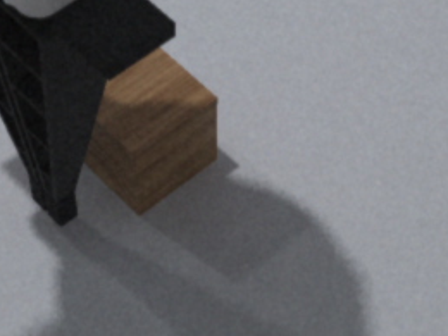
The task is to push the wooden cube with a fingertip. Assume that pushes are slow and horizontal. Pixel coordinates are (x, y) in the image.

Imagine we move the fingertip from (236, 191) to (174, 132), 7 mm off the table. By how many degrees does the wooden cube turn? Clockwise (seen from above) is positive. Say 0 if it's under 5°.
-29
